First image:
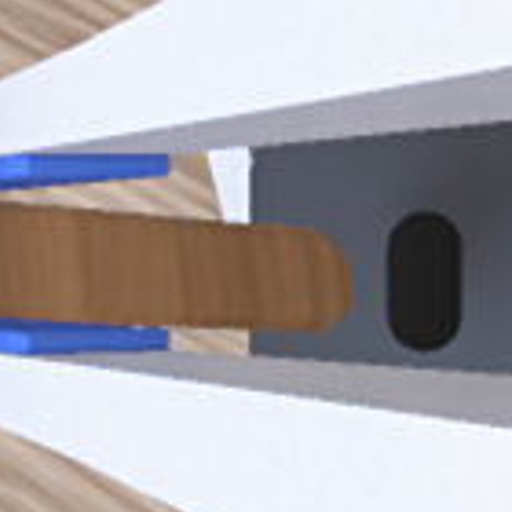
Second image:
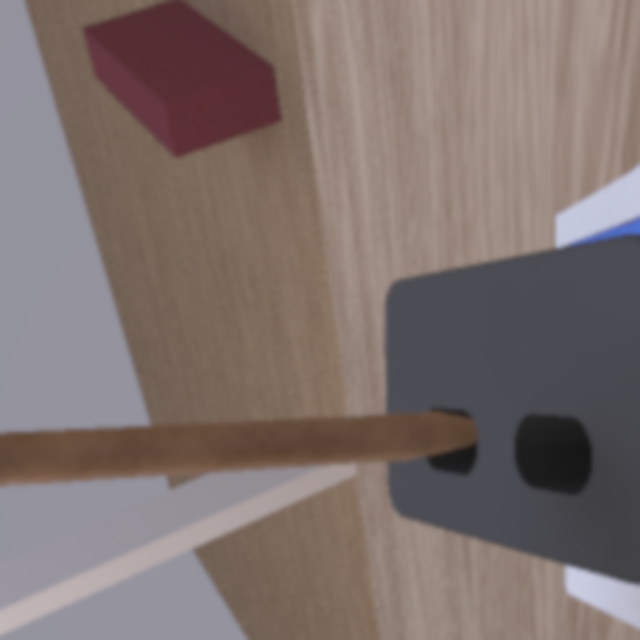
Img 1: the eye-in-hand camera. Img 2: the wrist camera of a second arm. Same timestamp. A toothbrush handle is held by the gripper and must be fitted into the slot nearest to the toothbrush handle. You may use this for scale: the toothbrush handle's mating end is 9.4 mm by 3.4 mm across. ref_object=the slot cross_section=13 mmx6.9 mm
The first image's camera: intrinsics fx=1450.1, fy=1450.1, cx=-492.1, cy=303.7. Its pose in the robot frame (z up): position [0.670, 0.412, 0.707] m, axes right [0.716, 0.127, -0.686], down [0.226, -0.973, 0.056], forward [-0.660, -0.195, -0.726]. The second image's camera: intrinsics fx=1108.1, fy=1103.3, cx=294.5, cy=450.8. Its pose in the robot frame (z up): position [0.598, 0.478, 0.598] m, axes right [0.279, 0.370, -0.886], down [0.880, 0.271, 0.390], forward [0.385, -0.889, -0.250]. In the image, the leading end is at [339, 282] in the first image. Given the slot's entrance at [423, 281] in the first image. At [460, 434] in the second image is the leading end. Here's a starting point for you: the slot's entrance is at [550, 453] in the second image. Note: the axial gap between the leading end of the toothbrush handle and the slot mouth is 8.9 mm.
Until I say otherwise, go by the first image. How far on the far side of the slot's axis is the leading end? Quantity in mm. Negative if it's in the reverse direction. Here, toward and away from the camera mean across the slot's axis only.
2.1

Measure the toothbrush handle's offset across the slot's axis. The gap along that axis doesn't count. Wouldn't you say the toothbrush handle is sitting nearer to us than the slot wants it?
No

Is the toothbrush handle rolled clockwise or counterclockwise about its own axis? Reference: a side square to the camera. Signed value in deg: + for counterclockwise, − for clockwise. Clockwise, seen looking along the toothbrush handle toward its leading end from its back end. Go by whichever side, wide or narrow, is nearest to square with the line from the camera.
13

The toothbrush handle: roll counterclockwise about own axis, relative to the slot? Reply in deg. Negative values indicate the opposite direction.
10

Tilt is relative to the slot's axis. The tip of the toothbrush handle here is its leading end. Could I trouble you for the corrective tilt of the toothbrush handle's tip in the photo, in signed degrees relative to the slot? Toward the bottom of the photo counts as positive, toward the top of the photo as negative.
-3°

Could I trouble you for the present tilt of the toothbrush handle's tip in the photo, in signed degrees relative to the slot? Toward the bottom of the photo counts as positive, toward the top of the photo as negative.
+3°
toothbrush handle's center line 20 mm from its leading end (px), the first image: [186, 272]
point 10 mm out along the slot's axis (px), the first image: [354, 283]
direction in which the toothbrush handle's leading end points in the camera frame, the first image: [0.89, 0.04, 0.45]
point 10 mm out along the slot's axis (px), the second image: [449, 459]
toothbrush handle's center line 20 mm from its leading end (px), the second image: [240, 446]
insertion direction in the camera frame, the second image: [0.95, -0.05, 0.32]
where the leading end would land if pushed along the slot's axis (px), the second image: [551, 429]
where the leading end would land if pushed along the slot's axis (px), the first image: [400, 280]

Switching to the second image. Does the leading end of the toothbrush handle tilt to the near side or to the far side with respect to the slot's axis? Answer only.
far side

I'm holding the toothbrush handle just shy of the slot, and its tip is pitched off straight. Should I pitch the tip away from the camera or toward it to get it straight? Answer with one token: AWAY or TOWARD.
TOWARD
